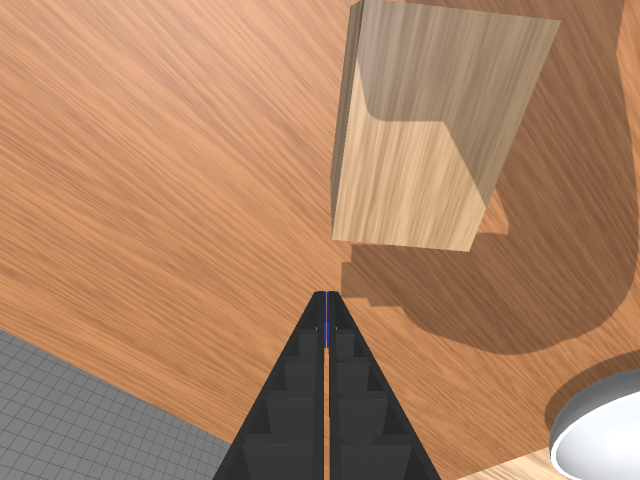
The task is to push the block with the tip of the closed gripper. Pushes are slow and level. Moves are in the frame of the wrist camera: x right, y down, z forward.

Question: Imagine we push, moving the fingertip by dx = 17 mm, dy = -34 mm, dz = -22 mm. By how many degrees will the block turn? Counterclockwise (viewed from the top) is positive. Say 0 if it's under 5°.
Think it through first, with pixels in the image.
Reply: The push goes from [326, 303] to [381, 209].
In the image, it goes mostly up.
The center of mass is at [407, 124]. Projected to the push's height, it's at [418, 138].
The push's line passes through the center of mass.
Pushing up, through the center of mass, slides it with almost no turn.
Answer: 0
